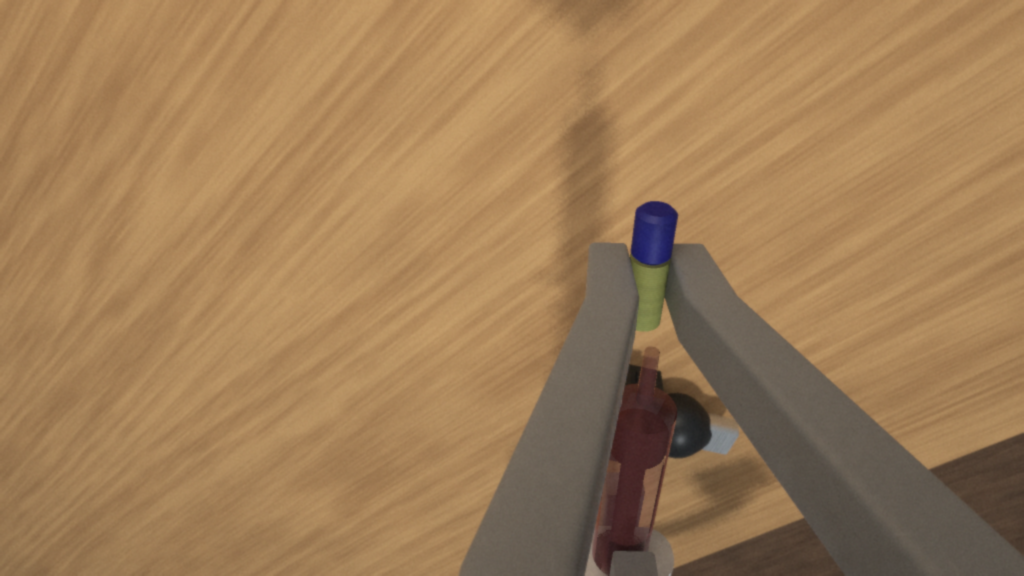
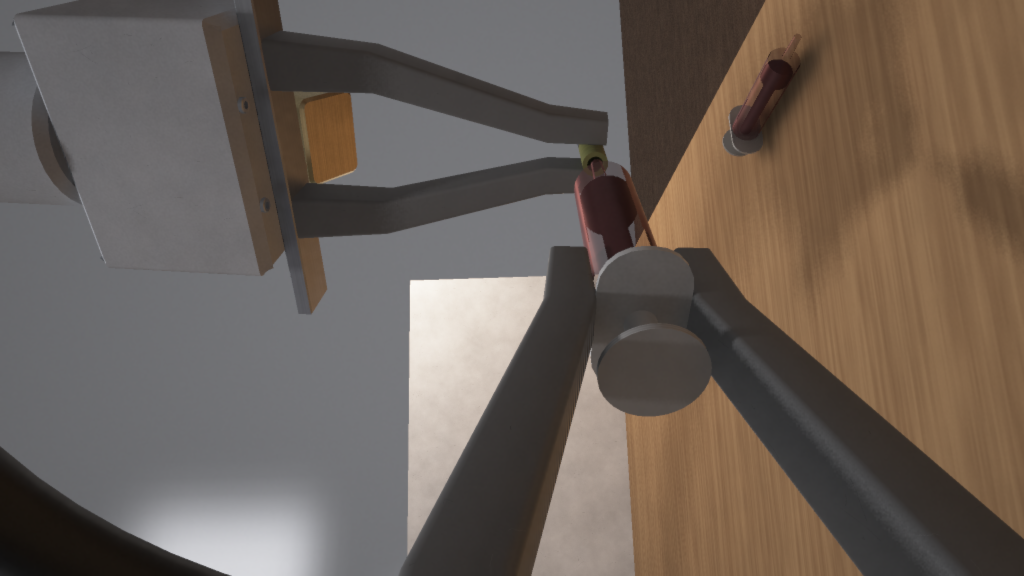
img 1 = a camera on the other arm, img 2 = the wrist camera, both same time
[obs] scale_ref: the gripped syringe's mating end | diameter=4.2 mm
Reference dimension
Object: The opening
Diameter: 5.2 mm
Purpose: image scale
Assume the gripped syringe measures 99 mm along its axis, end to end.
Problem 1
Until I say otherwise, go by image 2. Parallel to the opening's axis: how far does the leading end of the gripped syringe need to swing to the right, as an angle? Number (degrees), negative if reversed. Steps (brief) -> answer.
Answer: Leading end at (596, 164)
50 mm back along its center line: (617, 240)
If it were straight, that would be at (617, 240)
The difference has a component of 0.3 px to the left
At about 4.22 px/mm, that's 0.3 / 4.22 = 0.1 mm
Its back end leans asin(0.1 / 50) = 0° that way
=> 0

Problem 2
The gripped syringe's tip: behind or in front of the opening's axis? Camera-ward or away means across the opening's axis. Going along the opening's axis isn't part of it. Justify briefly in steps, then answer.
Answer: Image 2: leading end at (596, 164), opening at (595, 164)
Image 1: leading end at (652, 351), opening at (641, 319)
Let g be the gap along the axis, d the offset away from image 2's camera, and s the offset to the right in image 2
s ≈ 0.4 mm
In image 2 it looks 0.2 mm out along the axis: 0.38 g + 0.93 d = 0.2
In image 1 it looks 6.8 mm out along the axis: 0.78 g - 0.07 d - 0.63 s = 6.8
Solving: g = 8.7 mm, d = -3.4 mm
=> in front

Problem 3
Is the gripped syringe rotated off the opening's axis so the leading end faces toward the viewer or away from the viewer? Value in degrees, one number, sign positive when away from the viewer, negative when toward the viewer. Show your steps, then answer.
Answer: Leading end at (596, 164)
50 mm back along its center line: (617, 240)
If it were straight, that would be at (617, 240)
The difference has a component of 0.1 px toward the viewer
At about 3.64 px/mm, that's 0.1 / 3.64 = 0.0 mm
Its back end leans asin(0.0 / 50) = 0° that way
=> 0

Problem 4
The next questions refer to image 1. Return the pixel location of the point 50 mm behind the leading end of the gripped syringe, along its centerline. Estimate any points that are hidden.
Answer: (629, 486)

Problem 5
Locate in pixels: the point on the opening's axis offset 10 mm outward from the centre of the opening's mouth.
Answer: (636, 352)

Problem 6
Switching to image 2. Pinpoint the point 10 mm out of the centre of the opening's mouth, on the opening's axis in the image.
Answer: (598, 176)

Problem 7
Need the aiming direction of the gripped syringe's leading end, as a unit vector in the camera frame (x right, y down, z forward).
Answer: [0.01, -0.52, 0.85]

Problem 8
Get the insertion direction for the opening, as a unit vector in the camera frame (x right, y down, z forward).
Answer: [0.01, -0.52, 0.85]

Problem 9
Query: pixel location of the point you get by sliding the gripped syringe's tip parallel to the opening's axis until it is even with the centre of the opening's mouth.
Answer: (593, 154)

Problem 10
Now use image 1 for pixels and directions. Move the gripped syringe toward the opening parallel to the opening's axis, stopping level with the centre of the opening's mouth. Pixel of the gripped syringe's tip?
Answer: (657, 321)
